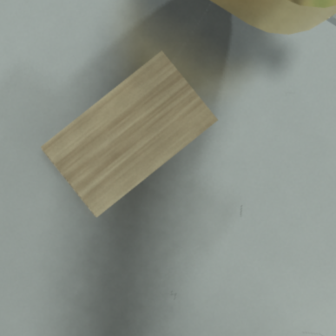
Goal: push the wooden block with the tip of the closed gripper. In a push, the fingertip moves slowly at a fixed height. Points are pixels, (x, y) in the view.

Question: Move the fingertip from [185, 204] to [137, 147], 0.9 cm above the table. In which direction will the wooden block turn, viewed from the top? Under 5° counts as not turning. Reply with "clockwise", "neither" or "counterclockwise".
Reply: neither
